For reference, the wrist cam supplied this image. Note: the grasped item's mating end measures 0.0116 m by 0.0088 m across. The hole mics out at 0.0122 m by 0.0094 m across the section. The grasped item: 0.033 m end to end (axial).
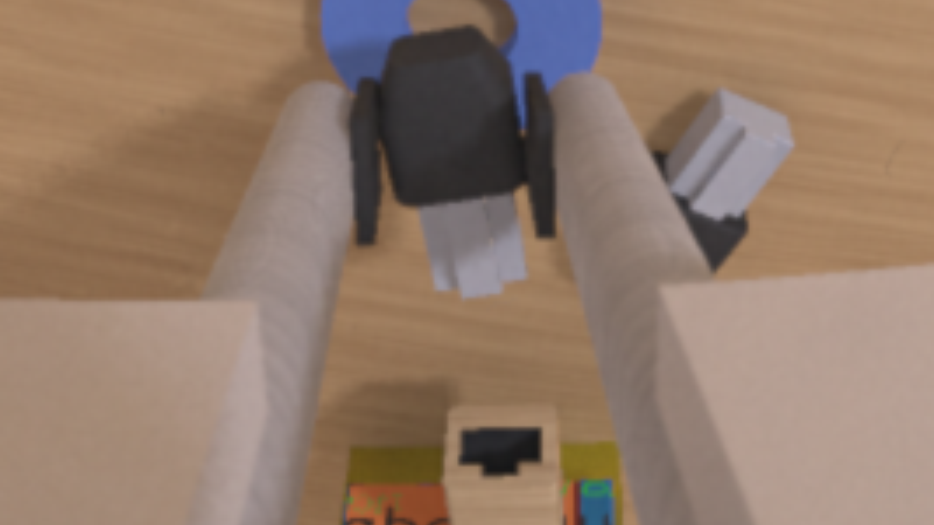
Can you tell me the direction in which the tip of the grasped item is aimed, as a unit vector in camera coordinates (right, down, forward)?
[0.18, 0.90, 0.41]
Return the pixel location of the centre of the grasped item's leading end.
(481,271)
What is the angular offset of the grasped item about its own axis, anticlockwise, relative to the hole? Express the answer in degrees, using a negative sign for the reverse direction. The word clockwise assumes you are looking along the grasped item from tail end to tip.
4
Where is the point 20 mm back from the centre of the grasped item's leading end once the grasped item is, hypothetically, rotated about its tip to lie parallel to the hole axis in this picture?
(466,150)
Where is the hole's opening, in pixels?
(501,445)
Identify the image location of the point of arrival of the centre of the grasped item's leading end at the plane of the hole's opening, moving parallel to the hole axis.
(501,440)
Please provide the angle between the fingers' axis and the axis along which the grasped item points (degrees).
76
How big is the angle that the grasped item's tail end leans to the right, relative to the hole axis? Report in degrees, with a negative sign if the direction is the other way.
-4
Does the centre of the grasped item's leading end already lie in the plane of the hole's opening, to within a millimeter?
no
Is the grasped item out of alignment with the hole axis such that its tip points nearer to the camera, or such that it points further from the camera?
nearer
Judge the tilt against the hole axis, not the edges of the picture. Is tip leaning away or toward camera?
toward
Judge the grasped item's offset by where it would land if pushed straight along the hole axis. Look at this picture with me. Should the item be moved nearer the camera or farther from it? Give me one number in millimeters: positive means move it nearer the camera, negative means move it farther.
+1.1 mm
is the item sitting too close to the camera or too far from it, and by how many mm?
too far from the camera, 1.1 mm
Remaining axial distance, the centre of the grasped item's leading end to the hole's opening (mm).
35.2 mm
